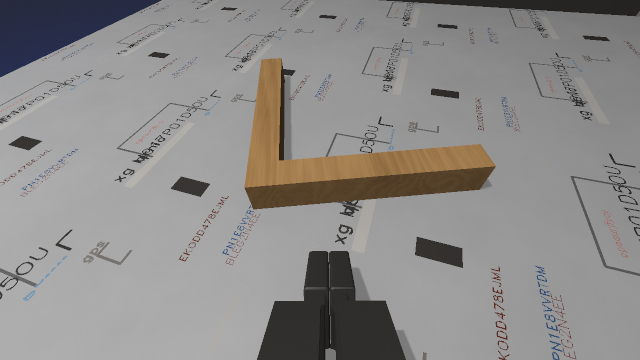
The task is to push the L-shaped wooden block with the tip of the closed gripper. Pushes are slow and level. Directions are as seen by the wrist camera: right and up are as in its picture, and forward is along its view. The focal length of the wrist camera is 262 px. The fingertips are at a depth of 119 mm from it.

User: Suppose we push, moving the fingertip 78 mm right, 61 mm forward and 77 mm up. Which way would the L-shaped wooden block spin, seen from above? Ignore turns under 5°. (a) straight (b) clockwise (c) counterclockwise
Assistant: c
